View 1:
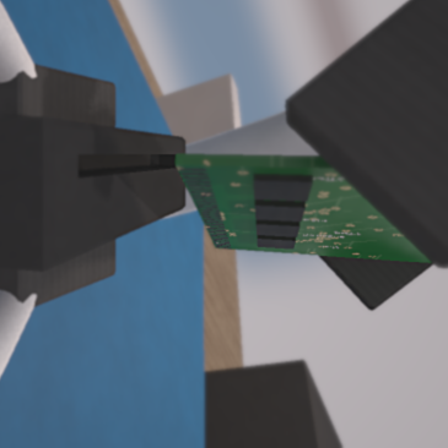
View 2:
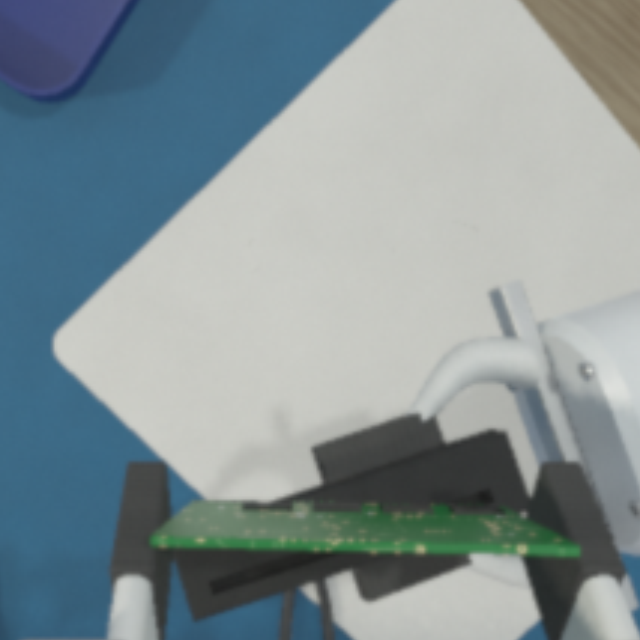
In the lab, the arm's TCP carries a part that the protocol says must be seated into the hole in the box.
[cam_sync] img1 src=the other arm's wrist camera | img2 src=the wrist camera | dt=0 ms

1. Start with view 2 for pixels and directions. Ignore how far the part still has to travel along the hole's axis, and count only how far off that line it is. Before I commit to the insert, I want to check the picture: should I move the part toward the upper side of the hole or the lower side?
Move it toward the lower side in the picture.
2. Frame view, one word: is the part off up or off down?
up
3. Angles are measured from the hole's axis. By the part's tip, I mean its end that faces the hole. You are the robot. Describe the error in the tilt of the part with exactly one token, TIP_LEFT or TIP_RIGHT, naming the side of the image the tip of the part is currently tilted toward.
TIP_RIGHT
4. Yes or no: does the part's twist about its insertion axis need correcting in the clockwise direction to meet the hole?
No
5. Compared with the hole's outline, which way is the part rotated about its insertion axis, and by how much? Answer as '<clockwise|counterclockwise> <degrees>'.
clockwise 18.7
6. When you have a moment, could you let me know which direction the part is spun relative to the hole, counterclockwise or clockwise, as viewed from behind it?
Clockwise
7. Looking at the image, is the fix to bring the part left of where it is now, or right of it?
The fix is to bring it right.
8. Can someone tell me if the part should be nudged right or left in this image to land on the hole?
It should be nudged right.
